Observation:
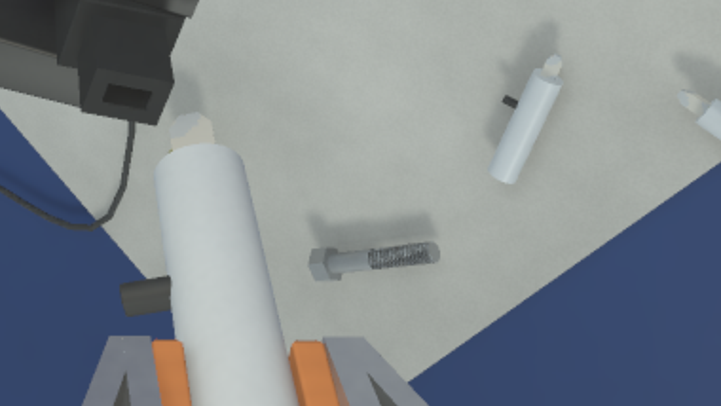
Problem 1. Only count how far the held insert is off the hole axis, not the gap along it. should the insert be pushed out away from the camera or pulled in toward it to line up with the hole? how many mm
pulled in toward the camera, 1.7 mm
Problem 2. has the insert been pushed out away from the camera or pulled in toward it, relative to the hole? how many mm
pushed out away from the camera, 1.7 mm
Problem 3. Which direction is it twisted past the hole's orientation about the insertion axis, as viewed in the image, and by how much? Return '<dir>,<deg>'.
counterclockwise,28
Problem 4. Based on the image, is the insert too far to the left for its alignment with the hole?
No
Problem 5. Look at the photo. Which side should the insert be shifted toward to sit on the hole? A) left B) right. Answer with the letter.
A
